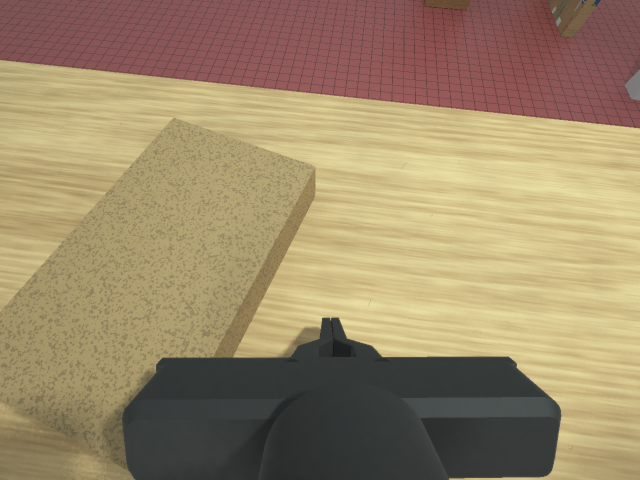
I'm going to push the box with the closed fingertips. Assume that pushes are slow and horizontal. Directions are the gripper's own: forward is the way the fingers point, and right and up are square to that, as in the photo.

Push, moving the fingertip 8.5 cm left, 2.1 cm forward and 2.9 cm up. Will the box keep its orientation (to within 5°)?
Yes

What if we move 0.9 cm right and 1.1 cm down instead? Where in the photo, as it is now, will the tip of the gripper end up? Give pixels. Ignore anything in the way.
[347, 346]

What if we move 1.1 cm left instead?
[310, 327]

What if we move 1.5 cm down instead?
[329, 353]

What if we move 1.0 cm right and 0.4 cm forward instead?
[347, 324]

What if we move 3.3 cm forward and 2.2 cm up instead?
[328, 273]
